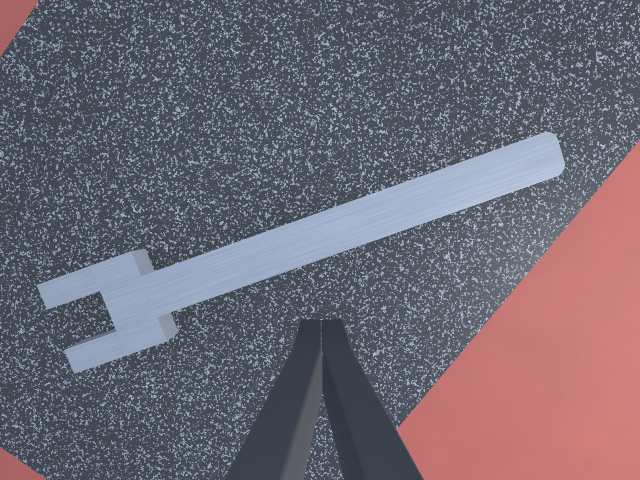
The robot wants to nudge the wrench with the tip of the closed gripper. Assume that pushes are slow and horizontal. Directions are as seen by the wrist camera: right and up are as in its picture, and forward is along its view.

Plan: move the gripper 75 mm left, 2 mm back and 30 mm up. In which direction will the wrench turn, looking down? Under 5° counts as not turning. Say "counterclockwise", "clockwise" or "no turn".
clockwise
